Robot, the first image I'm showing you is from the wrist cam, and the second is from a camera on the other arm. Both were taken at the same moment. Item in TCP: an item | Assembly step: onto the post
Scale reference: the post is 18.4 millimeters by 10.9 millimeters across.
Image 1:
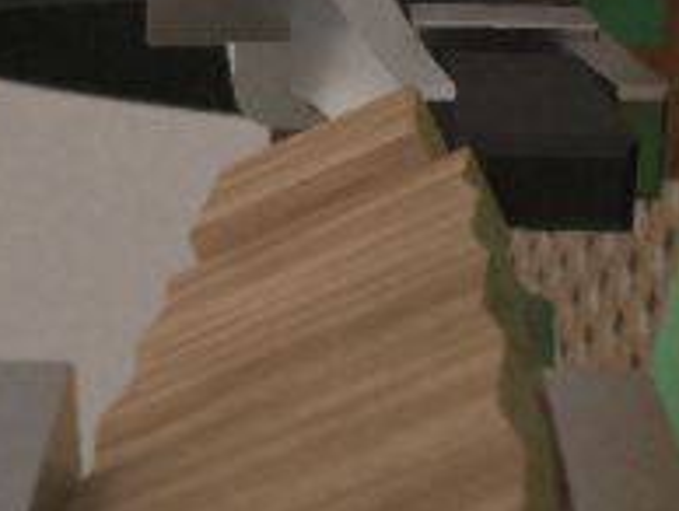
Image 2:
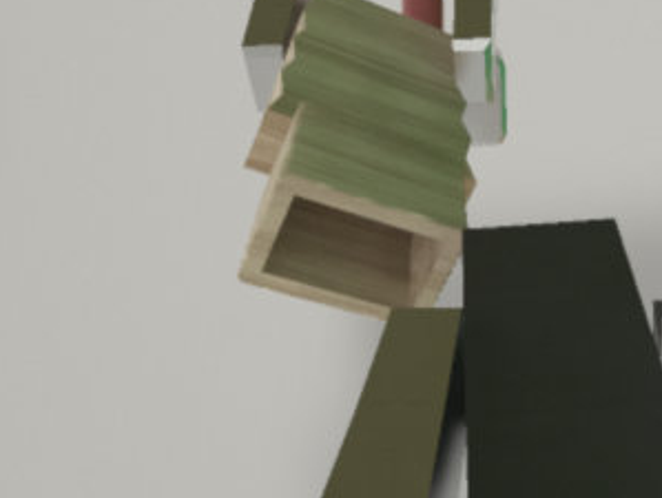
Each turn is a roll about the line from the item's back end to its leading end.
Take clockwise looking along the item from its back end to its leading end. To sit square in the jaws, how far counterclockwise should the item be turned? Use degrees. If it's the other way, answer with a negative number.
-27
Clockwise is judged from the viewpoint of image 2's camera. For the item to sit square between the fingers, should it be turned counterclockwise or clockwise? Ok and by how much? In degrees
counterclockwise, 27 degrees
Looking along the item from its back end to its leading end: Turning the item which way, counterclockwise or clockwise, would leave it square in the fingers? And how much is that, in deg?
clockwise, 27 degrees
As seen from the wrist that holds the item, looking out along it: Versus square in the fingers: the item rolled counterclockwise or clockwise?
counterclockwise
